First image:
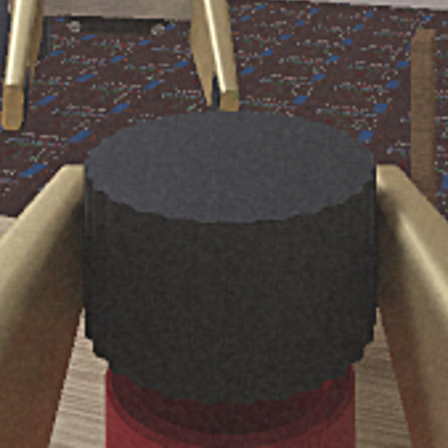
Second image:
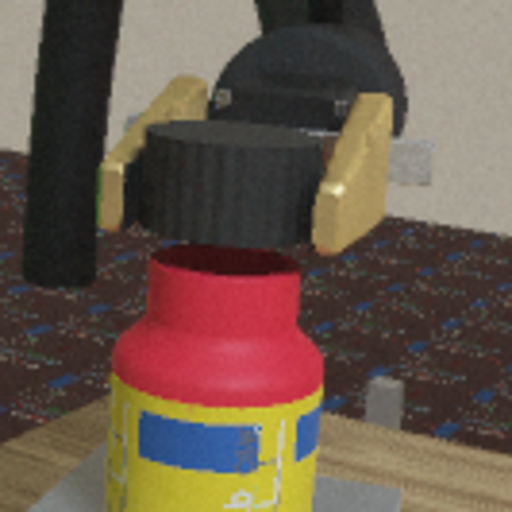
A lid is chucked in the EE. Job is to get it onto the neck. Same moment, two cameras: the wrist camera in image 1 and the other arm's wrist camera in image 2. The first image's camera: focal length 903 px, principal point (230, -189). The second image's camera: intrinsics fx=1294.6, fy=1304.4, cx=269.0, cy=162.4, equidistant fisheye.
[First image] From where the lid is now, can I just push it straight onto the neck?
Yes. It's lined up and straight, so push it straight on.
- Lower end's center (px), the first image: (230, 310)
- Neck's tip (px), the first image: (230, 364)
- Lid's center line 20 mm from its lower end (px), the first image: (230, 164)
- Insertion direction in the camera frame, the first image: [0.00, 1.00, 0.00]
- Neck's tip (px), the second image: (225, 260)
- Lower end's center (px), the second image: (228, 227)
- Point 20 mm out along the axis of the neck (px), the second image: (232, 171)
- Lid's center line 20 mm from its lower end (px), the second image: (234, 137)
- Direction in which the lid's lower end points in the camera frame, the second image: [-0.08, 0.98, 0.16]
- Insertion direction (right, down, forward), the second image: [-0.08, 0.98, 0.16]
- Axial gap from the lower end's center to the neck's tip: 7.5 mm
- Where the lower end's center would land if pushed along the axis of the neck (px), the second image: (225, 260)
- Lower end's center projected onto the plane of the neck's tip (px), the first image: (230, 365)
